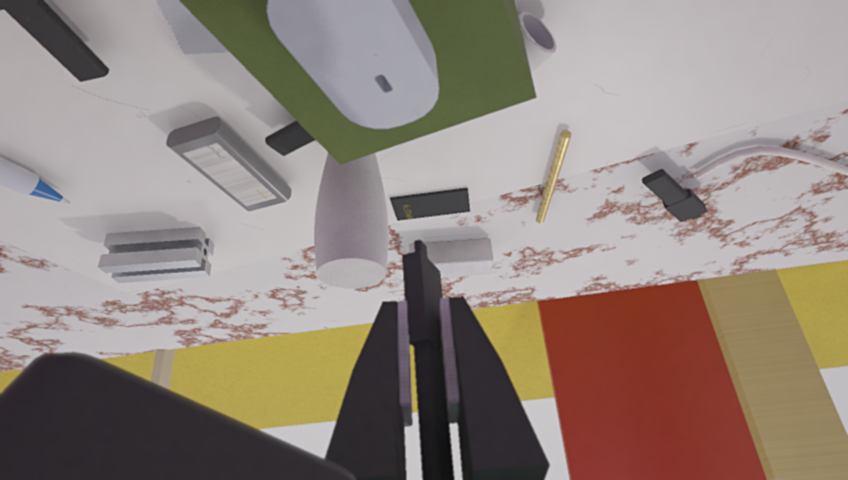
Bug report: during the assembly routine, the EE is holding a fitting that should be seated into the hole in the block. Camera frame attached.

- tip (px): (420, 243)
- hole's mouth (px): (383, 83)
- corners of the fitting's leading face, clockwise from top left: (412, 240), (420, 238), (427, 246), (420, 248)
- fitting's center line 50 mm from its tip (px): (436, 446)
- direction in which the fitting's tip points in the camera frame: [-0.07, -0.88, 0.46]
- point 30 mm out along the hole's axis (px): (388, 197)
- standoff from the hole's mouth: 21 mm
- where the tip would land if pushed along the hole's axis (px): (415, 179)
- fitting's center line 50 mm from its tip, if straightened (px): (434, 446)
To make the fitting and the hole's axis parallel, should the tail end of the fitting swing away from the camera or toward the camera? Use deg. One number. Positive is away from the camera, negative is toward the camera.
-1
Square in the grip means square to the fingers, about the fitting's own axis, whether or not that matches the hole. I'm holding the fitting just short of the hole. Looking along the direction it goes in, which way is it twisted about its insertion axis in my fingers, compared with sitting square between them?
Counterclockwise
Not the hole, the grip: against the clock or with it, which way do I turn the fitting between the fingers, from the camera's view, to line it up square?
with
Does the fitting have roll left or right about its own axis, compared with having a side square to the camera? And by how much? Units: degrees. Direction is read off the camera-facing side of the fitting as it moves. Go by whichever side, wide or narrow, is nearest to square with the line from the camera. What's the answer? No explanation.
left, 20°
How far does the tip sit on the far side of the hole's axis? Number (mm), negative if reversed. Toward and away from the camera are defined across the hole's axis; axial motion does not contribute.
37
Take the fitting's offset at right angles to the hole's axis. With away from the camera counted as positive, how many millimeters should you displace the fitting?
-37 mm
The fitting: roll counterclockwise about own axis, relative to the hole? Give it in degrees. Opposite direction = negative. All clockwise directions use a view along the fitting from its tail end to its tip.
-2
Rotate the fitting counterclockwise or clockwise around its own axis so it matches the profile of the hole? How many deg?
counterclockwise, 2°
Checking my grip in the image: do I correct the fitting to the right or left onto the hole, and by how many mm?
Left, 7 mm
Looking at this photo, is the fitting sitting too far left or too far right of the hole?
It's sitting too far right.
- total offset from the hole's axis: 37 mm
